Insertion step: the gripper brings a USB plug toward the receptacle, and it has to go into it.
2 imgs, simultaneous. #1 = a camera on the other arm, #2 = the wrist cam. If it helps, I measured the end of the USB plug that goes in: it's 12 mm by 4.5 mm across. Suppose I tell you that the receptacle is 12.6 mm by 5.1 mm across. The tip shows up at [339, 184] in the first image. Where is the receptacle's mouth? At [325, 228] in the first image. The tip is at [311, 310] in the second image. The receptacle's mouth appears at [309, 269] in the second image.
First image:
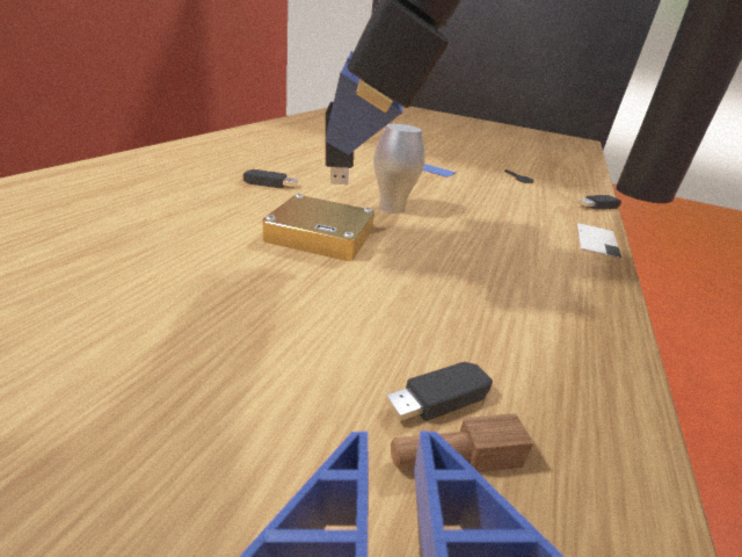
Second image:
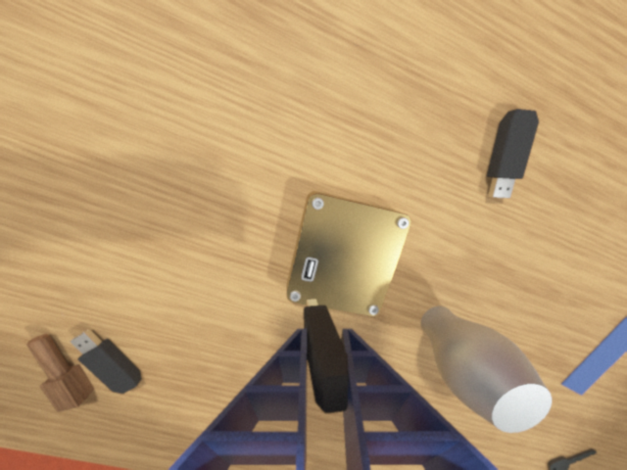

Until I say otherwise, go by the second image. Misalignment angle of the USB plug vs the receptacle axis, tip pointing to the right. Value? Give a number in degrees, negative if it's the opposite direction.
-4
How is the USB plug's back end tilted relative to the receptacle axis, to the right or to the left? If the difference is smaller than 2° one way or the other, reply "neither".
Right
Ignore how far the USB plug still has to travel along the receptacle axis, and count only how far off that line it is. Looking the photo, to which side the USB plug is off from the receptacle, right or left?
Left
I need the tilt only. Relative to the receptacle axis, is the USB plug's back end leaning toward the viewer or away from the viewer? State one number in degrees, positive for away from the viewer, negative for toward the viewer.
-3
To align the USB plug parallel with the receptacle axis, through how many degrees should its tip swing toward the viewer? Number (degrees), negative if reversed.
3
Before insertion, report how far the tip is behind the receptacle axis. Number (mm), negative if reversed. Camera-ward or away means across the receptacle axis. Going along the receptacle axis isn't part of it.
7
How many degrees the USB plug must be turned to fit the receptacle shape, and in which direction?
14° clockwise
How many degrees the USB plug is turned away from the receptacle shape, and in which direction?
14° counterclockwise
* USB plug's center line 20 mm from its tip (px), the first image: [339, 153]
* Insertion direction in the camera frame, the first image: [-0.11, 0.86, 0.50]
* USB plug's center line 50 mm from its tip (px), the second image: [335, 392]
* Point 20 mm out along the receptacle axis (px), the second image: [312, 284]
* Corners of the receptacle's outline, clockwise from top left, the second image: [307, 259], [316, 260], [311, 279], [303, 278]
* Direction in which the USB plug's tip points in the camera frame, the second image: [-0.14, -0.20, 0.97]
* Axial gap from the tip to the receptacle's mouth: 34 mm
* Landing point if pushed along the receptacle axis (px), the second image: [307, 280]
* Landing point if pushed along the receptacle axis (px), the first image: [335, 230]
